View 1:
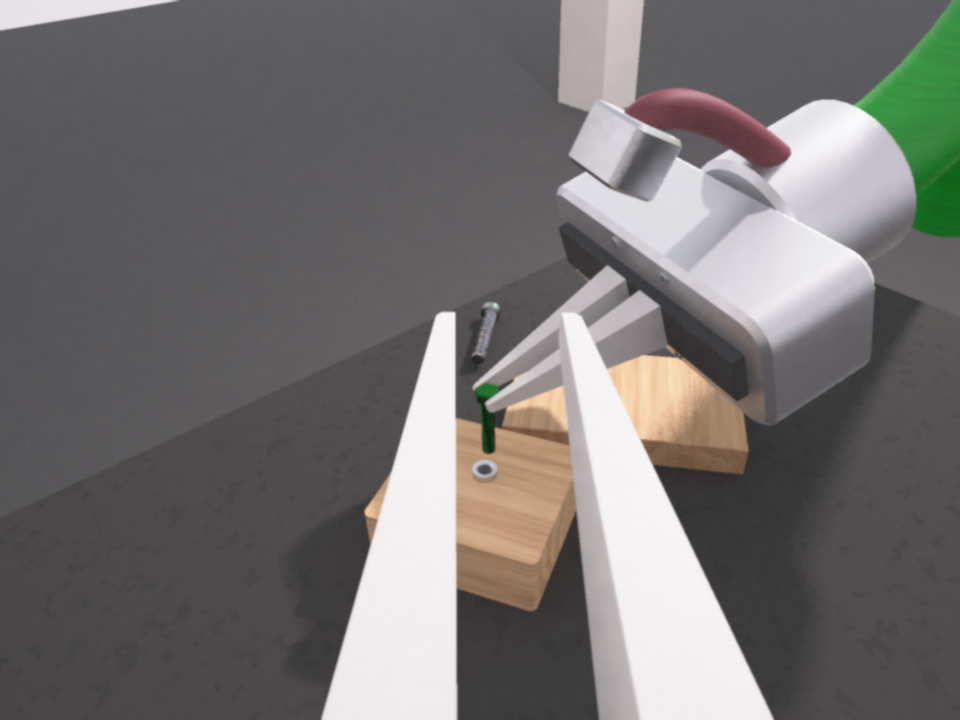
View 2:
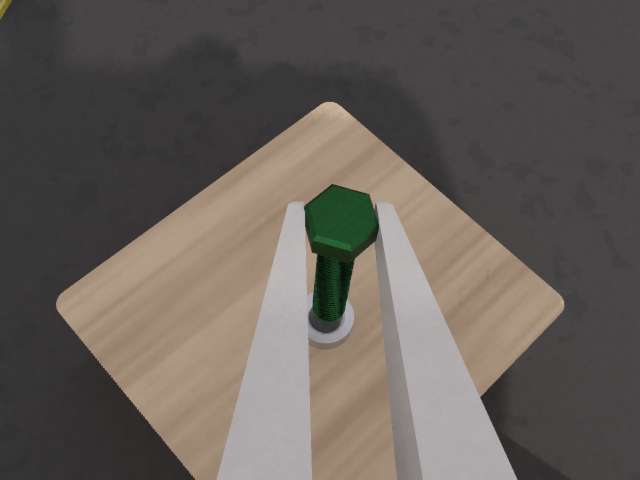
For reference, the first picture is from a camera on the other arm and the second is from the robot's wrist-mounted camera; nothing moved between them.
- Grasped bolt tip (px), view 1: (488, 450)
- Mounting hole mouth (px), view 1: (484, 468)
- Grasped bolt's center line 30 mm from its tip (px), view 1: (487, 396)
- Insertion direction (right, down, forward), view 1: [0.03, 0.81, 0.59]
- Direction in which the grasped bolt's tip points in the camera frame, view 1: [0.03, 0.81, 0.59]
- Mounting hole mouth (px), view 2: (325, 315)
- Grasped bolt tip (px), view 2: (328, 307)
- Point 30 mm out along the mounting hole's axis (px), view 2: (335, 245)
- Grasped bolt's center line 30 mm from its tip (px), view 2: (340, 227)
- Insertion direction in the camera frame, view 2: [-0.04, 0.46, 0.89]
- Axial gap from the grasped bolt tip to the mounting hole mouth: 10.2 mm
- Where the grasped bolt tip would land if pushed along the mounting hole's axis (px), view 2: (325, 327)
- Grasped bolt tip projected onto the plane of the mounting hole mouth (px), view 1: (489, 466)
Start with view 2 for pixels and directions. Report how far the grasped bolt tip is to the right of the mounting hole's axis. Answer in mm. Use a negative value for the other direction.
0.3
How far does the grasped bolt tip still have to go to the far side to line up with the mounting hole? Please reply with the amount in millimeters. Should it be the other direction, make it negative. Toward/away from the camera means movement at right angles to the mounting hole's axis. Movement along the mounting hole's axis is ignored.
2.3
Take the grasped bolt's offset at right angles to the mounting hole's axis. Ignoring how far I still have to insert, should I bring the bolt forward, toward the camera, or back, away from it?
I should bring it back.
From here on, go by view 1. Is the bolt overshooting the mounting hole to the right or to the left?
right
